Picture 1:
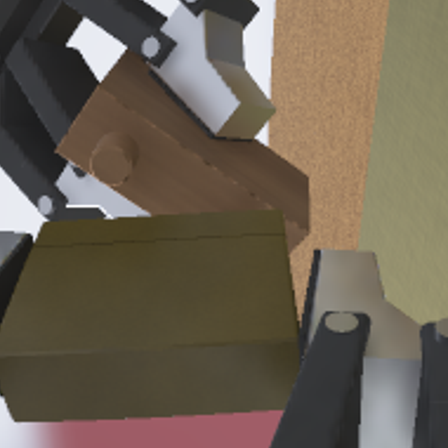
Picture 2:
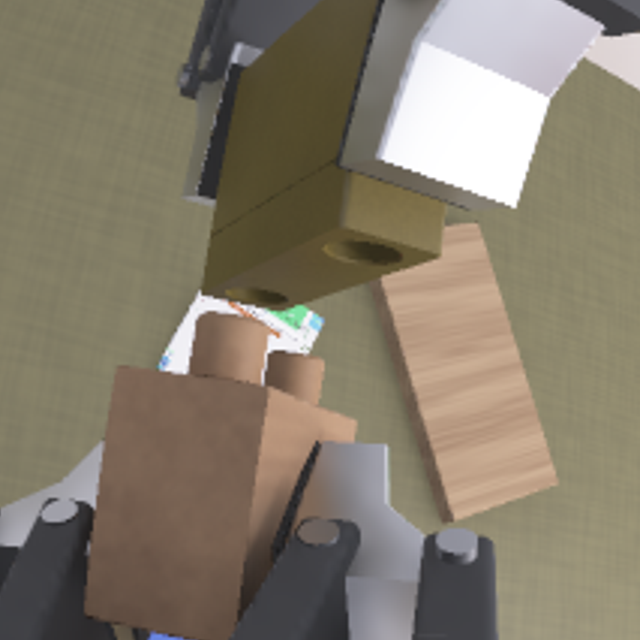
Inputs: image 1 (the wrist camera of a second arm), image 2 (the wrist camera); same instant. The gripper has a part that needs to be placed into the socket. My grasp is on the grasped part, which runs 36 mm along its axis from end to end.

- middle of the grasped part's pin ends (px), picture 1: (177, 211)
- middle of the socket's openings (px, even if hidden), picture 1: (163, 247)
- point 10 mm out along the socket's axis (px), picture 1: (166, 222)
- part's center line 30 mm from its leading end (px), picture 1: (196, 149)
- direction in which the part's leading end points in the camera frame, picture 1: [0.12, 0.55, -0.83]
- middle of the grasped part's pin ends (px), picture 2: (269, 338)
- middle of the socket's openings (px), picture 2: (304, 277)
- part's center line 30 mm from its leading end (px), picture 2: (236, 558)
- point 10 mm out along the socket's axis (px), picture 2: (294, 348)
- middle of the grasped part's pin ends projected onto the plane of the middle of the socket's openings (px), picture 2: (278, 276)
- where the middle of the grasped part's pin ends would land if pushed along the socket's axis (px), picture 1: (174, 234)

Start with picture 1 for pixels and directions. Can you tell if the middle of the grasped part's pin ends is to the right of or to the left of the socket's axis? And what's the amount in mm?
right, 1.8 mm

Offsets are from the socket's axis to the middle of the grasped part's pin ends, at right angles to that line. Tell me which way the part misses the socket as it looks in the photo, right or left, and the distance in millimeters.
Right, 1.8 millimeters

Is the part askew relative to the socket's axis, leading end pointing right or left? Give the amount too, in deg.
left, 5°

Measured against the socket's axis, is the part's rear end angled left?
no

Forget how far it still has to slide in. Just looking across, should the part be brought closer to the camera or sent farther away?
farther away

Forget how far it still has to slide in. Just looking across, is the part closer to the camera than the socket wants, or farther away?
closer

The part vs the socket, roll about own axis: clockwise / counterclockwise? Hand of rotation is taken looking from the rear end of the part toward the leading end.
counterclockwise

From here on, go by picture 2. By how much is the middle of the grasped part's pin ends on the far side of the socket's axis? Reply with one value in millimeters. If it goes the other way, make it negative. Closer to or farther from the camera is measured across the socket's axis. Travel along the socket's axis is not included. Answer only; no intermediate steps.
1.1

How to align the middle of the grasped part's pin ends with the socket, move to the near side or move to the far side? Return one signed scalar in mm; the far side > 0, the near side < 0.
-1.1
